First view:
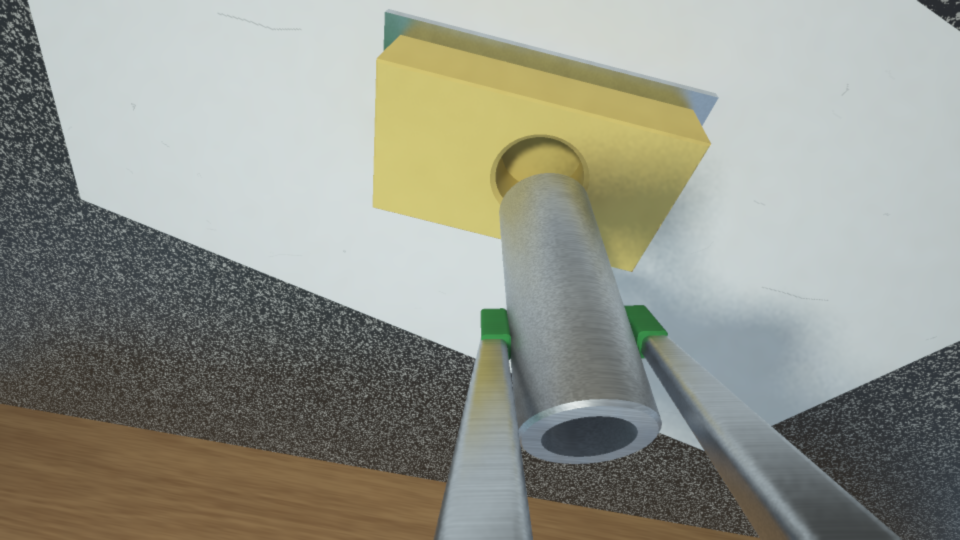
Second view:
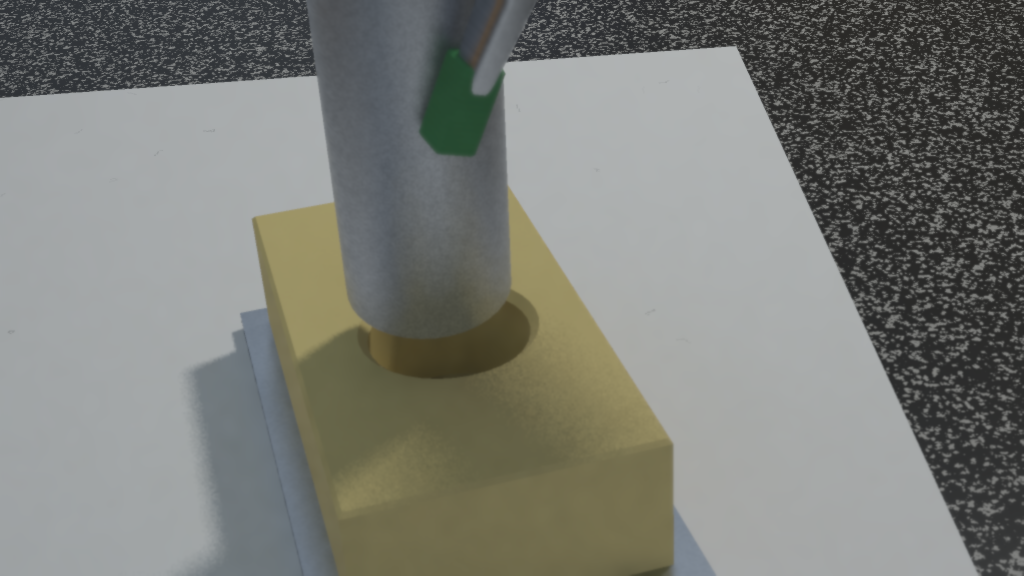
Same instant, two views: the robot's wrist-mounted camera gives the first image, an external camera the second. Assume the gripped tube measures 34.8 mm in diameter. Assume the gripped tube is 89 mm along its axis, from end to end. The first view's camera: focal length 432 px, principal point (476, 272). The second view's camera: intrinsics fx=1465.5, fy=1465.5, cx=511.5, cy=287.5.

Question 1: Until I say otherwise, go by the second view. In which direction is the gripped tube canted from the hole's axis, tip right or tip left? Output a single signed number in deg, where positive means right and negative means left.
-1

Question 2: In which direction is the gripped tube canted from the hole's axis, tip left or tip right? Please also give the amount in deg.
left, 1°

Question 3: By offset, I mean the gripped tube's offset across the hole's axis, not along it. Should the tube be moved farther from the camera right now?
Yes

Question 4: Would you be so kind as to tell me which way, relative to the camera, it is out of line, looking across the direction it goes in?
Toward the camera

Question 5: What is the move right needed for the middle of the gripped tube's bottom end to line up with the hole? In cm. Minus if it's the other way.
0.32

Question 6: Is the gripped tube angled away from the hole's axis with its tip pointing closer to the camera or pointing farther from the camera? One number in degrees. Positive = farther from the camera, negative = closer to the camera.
10

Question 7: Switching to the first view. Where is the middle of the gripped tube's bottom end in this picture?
(543, 211)

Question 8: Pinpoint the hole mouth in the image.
(538, 181)

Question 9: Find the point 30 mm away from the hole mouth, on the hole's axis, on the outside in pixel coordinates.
(534, 224)

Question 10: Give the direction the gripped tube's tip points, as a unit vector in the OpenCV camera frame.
[-0.01, -0.72, 0.70]

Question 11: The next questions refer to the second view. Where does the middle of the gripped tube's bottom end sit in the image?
(429, 282)

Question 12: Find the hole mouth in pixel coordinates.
(448, 326)

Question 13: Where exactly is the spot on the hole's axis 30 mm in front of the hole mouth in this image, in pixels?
(436, 205)

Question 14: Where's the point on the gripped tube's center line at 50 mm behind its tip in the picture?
(411, 81)

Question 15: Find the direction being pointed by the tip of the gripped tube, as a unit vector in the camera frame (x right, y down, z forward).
[0.03, 0.75, 0.66]

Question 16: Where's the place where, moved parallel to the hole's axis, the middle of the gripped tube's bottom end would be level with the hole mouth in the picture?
(434, 339)

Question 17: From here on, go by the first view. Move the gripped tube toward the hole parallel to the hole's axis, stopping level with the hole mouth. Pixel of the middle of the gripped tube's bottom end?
(545, 191)

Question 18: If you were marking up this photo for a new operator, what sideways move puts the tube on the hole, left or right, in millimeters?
Left, 3.0 mm

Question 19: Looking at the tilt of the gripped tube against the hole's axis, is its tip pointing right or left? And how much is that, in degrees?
left, 9°

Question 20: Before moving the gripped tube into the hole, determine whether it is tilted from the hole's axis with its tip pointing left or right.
left
